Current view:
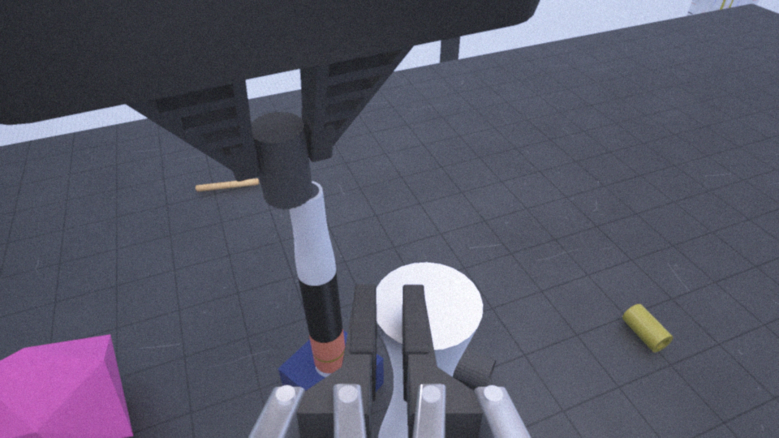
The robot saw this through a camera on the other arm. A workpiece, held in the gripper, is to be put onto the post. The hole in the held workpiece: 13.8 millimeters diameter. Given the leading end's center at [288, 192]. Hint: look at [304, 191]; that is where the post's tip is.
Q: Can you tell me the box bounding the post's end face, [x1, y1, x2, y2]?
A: [286, 180, 322, 202]
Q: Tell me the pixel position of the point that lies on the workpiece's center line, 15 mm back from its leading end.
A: [282, 159]
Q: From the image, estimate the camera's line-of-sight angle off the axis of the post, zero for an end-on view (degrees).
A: 52
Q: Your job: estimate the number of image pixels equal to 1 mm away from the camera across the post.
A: 1.7
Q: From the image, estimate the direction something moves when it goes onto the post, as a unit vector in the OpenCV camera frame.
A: [0.01, 0.74, 0.67]
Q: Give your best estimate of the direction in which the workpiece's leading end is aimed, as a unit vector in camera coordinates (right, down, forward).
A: [-0.01, 0.71, 0.71]
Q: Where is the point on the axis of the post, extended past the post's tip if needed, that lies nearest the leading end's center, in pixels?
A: [304, 189]
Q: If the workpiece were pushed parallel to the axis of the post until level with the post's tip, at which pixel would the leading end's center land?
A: [288, 193]
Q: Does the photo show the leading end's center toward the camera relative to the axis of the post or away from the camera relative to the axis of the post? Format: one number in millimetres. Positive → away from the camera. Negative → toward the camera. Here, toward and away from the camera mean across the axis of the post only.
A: 0
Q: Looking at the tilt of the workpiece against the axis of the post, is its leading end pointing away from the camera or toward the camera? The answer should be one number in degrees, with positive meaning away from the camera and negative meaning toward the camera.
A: 3
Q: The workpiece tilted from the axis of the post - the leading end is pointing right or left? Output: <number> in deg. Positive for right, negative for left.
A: 0
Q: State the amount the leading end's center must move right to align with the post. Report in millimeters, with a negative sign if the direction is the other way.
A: 6
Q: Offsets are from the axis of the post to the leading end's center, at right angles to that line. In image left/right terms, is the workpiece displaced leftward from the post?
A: Yes
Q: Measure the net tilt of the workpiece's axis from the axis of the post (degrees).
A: 3
